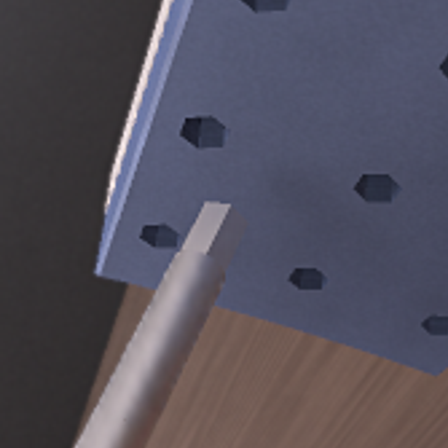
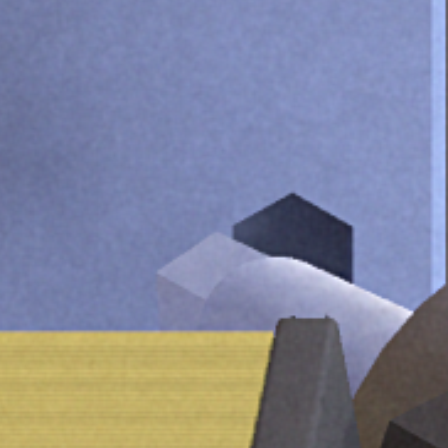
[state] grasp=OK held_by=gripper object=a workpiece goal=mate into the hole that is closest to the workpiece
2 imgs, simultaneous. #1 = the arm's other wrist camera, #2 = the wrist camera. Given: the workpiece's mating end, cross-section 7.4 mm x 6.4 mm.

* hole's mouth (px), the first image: (204, 132)
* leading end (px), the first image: (224, 217)
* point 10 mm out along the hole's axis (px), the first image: (199, 182)
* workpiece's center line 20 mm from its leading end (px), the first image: (171, 326)
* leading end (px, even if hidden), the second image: (218, 301)
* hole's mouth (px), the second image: (293, 259)
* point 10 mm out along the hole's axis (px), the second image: (297, 289)
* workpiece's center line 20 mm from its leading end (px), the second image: (337, 367)
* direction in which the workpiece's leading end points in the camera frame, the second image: [-0.46, -0.21, 0.86]
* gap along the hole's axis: 15 mm
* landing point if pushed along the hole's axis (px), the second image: (218, 256)
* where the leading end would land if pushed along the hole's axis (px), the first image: (231, 141)
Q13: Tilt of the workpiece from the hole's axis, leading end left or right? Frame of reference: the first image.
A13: right
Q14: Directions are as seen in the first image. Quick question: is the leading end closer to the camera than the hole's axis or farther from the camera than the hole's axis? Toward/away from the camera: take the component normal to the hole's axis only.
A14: farther
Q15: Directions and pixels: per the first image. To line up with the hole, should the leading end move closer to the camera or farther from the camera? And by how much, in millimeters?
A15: 1 mm closer
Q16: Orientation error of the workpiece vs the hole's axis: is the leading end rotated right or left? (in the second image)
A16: left
